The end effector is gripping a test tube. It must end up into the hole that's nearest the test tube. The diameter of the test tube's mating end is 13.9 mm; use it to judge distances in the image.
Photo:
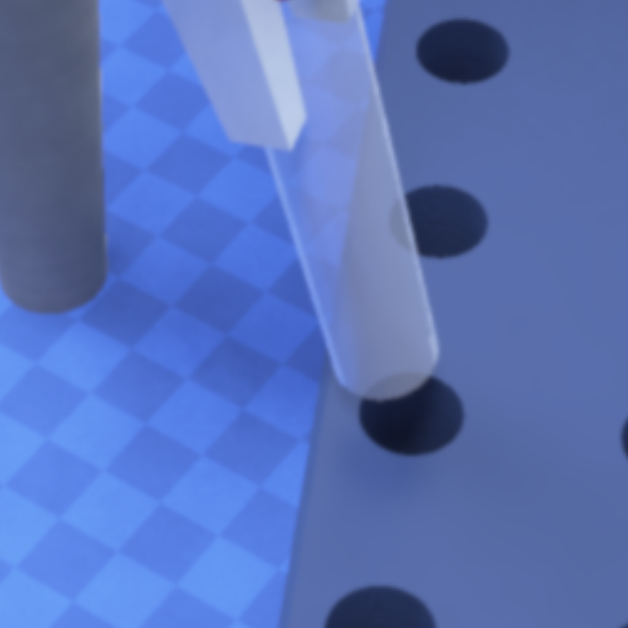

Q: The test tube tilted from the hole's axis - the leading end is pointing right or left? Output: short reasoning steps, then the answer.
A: Leading end at (387, 359)
50 mm back along its center line: (315, 97)
If it were straight, that would be at (399, 63)
The difference has a component of 82.1 px left
At about 9.08 px/mm, that's 82.1 / 9.08 = 9.0 mm
Its tail end leans asin(9.0 / 50) = 10° that way, so its leading end points right
Answer: Right
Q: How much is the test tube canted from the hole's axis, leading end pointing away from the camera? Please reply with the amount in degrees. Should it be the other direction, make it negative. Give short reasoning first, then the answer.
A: Leading end at (387, 359)
50 mm back along its center line: (315, 97)
If it were straight, that would be at (399, 63)
The difference has a component of 29.7 px closer to the camera
At about 6.41 px/mm, that's 29.7 / 6.41 = 4.6 mm
Its tail end leans asin(4.6 / 50) = 5° that way, so its leading end points farther from the camera
Answer: +5
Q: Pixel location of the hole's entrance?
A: (411, 413)
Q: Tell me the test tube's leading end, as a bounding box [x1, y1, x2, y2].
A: [340, 320, 434, 399]
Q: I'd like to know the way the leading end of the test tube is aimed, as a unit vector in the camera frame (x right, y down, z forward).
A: [0.20, 0.43, 0.88]
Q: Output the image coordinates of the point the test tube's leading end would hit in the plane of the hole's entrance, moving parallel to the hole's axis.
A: (384, 410)
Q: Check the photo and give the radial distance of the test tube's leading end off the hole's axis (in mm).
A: 3.6
